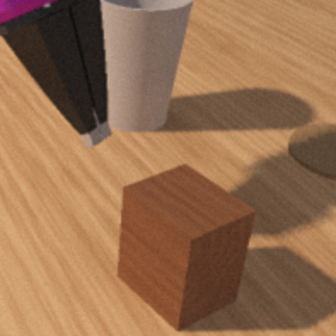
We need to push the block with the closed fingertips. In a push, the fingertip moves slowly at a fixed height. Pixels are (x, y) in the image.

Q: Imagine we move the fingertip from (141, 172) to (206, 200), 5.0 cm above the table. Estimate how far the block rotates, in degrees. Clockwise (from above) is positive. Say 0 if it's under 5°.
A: 27
